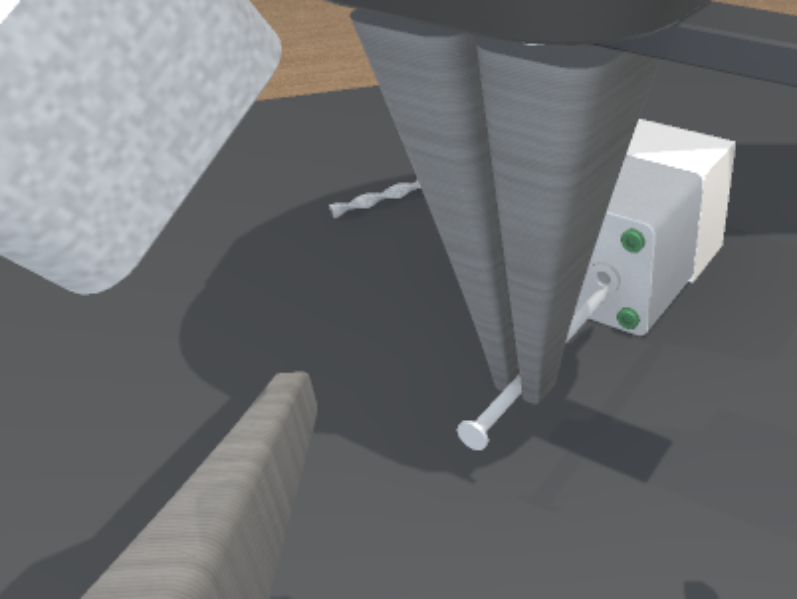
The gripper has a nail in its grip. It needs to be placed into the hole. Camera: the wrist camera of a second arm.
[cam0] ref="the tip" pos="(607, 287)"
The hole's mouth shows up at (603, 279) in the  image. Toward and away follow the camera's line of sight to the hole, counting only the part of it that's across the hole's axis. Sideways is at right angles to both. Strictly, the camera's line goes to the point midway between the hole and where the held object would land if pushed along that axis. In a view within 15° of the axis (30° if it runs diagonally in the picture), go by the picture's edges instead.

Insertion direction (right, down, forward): [0.47, -0.50, 0.73]
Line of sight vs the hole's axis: 42 deg
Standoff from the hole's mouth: 2 mm
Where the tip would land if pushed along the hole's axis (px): (610, 284)
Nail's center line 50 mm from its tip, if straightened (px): (501, 402)
